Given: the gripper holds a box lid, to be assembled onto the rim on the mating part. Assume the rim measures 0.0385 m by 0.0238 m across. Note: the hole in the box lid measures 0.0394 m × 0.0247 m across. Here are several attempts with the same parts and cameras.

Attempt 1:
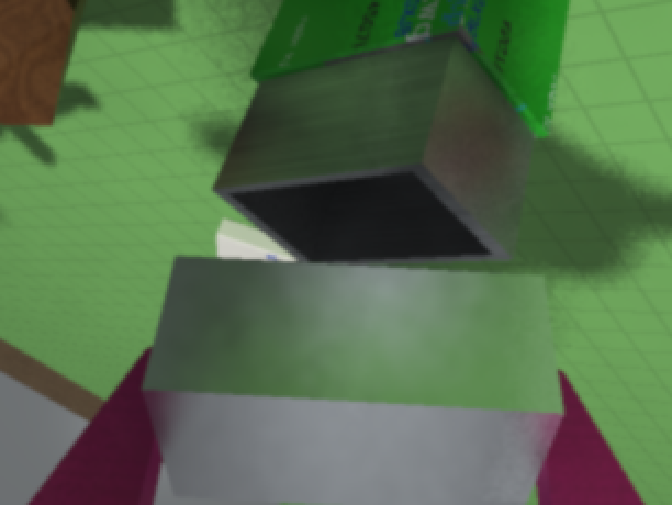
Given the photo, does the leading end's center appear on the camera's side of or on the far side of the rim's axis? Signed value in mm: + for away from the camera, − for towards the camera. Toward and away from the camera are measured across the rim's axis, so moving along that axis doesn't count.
-1.7
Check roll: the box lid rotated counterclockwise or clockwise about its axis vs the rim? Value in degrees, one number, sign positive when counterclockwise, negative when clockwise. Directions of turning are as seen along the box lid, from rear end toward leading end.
-36
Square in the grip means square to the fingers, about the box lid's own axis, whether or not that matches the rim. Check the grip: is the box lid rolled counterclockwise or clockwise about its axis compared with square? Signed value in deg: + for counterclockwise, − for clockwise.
0
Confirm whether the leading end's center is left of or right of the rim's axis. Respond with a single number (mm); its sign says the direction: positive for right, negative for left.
4.1
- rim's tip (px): (355, 223)
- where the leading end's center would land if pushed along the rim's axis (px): (384, 226)

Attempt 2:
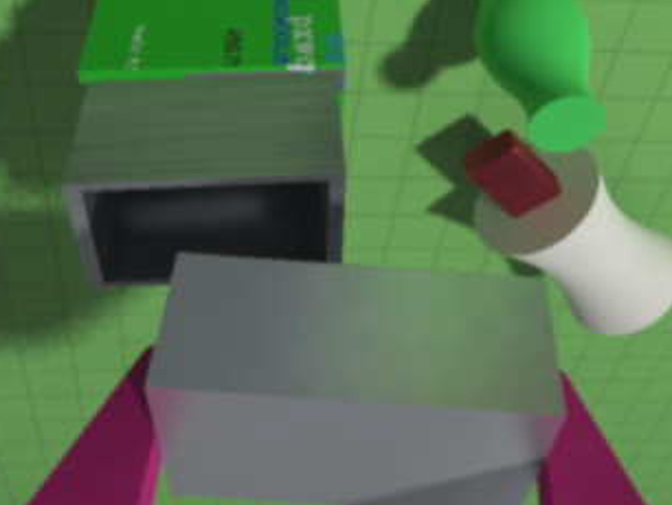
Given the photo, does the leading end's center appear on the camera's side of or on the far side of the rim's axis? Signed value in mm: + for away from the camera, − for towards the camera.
-1.8
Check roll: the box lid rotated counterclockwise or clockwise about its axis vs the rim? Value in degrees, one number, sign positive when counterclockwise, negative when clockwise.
-1
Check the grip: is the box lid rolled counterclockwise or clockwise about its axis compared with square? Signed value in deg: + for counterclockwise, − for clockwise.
-1
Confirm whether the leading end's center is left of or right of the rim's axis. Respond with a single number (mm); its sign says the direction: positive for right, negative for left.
19.4
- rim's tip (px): (212, 233)
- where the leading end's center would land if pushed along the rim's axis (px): (345, 220)
